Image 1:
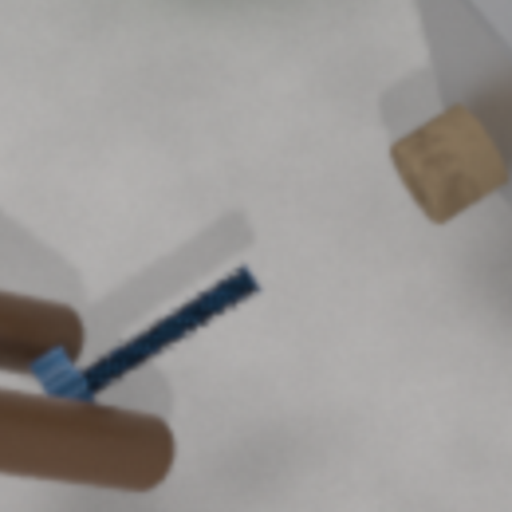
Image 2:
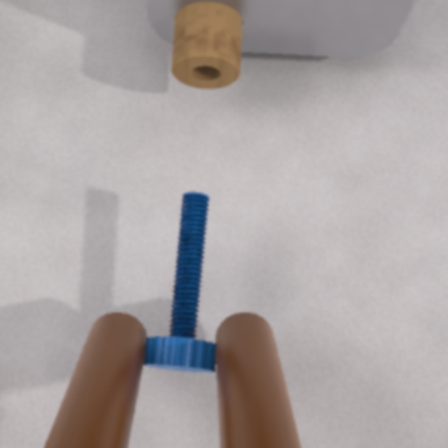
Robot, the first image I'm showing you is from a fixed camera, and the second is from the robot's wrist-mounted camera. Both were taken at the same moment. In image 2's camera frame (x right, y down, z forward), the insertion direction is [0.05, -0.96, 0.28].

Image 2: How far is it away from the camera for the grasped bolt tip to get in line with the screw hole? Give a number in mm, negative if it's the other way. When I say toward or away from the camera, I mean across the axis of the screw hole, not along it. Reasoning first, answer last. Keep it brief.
Image 2: tip at (196, 195), screw hole at (205, 73)
Image 1: tip at (253, 277), screw hole at (414, 186)
Let g be the gap along the axis, d the offset away from image 2's camera, and s the offset to the right in image 2
s ≈ -0.6 mm
In image 2 it looks 24.9 mm out along the axis: 0.87 g + 0.48 d = 24.9
In image 1 it looks -1.6 mm across the axis (down is positive): 0.5 d + 0.87 s = -1.6
Solving: g = 29.8 mm, d = -2.2 mm
Final answer: 2.2
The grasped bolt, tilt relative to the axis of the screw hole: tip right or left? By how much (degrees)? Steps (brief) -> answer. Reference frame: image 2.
Tip at (196, 195)
30 mm back along its center line: (182, 338)
If it were straight, that would be at (188, 337)
The difference has a component of 5.8 px left
At about 5.0 px/mm, that's 5.8 / 5.0 = 1.2 mm
Its back end leans asin(1.2 / 30) = 2° that way, so its tip points right
Final answer: 2 degrees right
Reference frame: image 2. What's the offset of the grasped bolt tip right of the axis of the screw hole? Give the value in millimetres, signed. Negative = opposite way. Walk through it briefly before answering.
Tip at (196, 195), screw hole at (205, 73)
Gap along the axis ≈ 29.7 mm
Pushed straight in, it lands at (203, 68)
Its miss has a component of 2.6 px left
Scale that way ≈ 4.52 px/mm
Offset = 2.6 / 4.52 = 0.6 mm
Final answer: -0.6
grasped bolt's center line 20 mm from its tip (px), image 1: (142, 347)
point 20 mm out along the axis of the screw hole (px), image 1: (309, 253)
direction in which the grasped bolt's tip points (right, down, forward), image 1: [0.81, -0.51, 0.30]
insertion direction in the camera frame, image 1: [0.79, -0.49, 0.37]
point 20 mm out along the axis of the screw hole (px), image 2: (201, 156)
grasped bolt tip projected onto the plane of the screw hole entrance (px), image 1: (410, 176)
